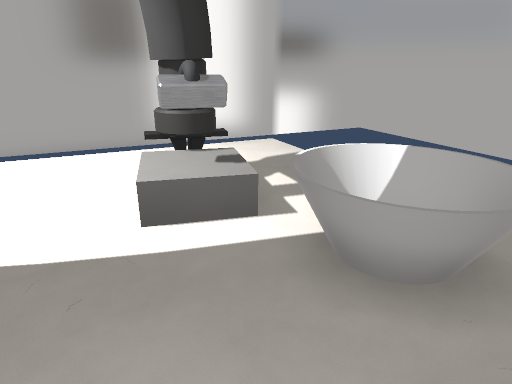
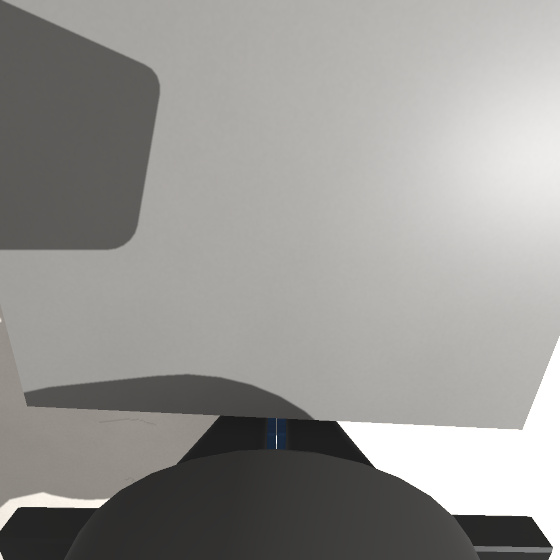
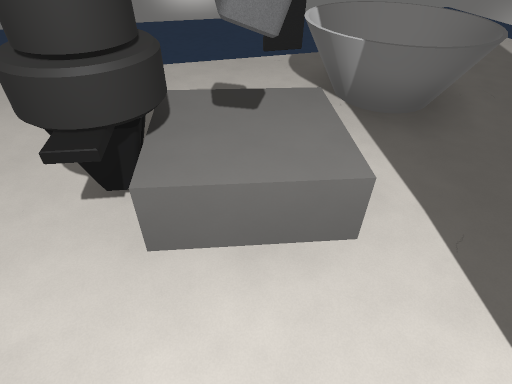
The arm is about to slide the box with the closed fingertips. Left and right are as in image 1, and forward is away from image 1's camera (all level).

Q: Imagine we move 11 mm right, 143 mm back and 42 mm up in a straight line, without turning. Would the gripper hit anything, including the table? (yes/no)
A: yes
